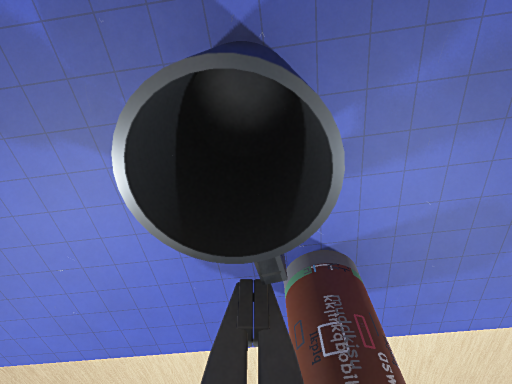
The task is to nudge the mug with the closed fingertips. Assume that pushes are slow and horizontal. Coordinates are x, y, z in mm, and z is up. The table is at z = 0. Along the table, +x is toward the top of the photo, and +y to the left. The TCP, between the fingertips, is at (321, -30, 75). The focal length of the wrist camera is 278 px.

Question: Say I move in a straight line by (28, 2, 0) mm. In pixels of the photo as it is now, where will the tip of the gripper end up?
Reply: (249, 246)

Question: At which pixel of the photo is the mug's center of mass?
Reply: (243, 139)

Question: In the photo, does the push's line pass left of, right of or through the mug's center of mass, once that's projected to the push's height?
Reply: Through it

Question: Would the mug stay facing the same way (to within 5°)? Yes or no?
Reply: Yes

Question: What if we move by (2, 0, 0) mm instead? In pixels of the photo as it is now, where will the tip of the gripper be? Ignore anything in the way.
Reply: (253, 285)

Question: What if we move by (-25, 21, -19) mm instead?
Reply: (219, 291)

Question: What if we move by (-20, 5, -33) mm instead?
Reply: (246, 269)

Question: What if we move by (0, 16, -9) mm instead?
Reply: (223, 274)
